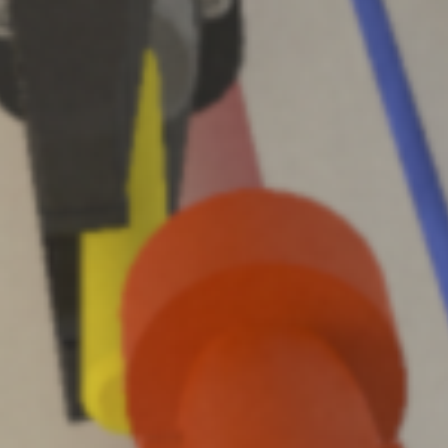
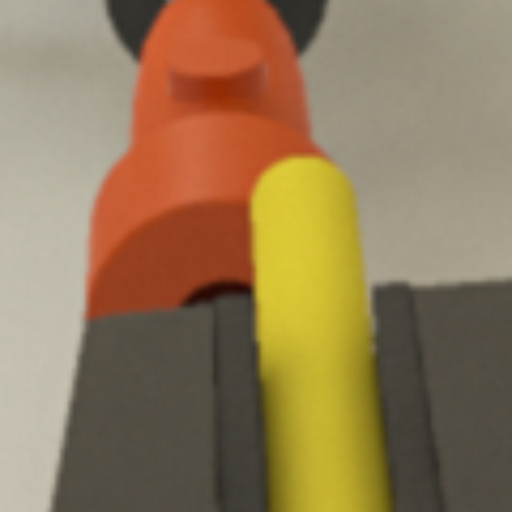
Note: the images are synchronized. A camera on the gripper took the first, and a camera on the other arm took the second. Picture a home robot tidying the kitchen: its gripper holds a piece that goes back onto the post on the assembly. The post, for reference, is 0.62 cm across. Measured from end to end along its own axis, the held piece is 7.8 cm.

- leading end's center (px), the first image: (254, 312)
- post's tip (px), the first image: (130, 399)
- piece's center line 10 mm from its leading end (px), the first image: (264, 375)
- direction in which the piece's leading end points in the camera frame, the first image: [-0.11, -0.38, 0.92]
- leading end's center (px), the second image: (226, 328)
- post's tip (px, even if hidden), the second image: (303, 196)
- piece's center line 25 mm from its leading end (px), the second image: (221, 156)
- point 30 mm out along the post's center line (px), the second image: (286, 1)
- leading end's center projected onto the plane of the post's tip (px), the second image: (227, 331)
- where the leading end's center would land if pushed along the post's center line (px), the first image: (254, 310)
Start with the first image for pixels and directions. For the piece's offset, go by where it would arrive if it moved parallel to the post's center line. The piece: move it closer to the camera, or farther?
Farther
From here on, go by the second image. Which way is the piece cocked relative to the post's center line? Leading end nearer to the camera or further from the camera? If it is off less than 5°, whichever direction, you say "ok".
ok
